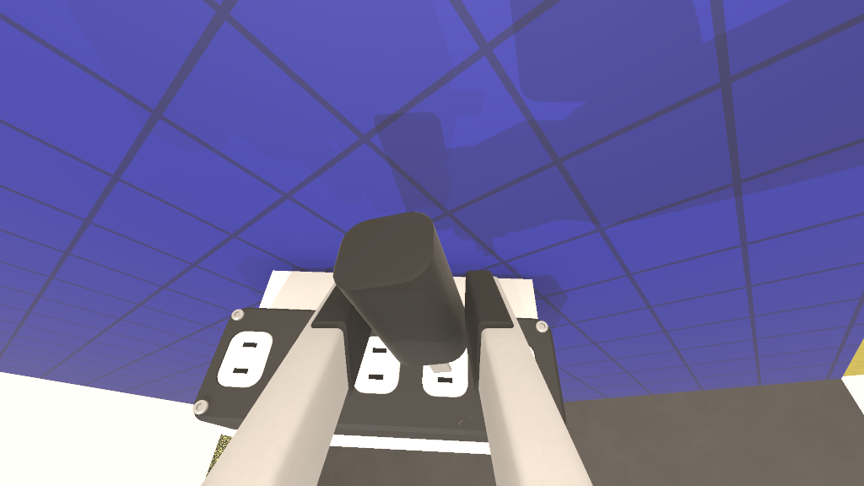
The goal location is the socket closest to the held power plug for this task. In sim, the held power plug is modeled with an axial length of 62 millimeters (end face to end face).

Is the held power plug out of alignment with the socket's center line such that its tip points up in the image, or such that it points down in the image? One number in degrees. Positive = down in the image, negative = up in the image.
+7.3
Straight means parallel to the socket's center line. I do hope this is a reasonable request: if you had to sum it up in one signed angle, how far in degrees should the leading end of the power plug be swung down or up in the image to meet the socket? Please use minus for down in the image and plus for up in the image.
+7.3°
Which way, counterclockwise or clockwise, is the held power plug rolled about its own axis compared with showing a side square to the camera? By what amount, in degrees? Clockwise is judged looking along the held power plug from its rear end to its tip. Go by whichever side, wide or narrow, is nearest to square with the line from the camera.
Clockwise, 27.2°
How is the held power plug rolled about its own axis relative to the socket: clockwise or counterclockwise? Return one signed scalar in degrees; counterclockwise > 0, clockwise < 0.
+2.7
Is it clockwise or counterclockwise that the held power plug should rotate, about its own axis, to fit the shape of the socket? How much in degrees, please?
Clockwise, 2.7°
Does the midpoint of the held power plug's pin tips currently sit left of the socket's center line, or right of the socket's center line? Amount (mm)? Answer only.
Left, 2.0 mm
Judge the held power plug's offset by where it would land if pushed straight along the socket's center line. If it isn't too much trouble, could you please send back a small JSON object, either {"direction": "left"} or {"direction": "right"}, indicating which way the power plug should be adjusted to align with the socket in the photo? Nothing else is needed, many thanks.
{"direction": "right"}
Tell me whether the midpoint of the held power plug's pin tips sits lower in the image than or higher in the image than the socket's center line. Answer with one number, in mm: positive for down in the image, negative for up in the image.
+7.1
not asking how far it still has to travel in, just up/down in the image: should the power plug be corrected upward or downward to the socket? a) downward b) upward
b
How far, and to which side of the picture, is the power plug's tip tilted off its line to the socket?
14.4° to the right
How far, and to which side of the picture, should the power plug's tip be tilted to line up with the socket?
14.4° to the left
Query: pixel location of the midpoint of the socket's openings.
(445,366)
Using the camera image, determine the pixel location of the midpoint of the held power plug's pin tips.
(442,353)
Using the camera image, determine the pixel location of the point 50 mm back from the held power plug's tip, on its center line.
(398,274)
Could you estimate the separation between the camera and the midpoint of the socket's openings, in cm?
17.5 cm
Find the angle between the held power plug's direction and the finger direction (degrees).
61.9°
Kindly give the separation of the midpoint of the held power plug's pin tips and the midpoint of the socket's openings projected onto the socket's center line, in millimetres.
42.0 mm
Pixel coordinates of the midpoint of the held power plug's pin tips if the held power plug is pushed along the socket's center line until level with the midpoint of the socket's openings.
(441,381)
